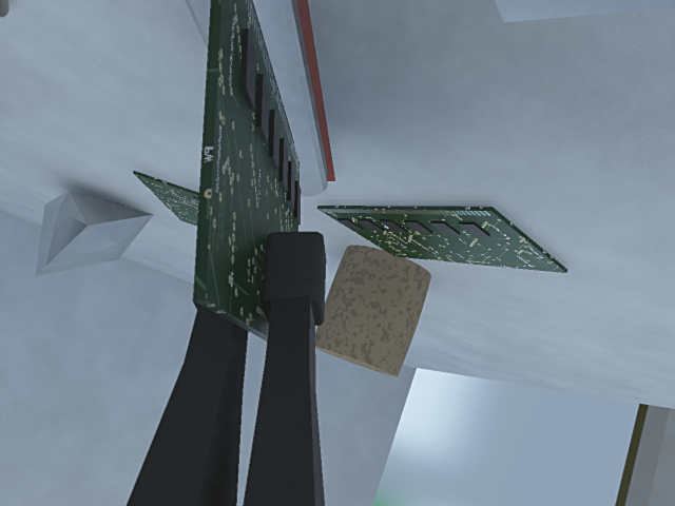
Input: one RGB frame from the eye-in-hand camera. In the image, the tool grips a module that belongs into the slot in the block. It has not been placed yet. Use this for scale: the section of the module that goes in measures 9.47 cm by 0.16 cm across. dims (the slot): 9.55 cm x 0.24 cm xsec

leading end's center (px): (272, 81)
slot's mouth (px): (263, 56)
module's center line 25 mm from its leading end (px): (269, 187)
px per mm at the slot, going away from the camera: 2.4
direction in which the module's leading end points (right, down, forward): [0.00, -0.97, 0.24]
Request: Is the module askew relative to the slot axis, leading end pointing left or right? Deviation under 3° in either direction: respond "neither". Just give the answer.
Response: neither
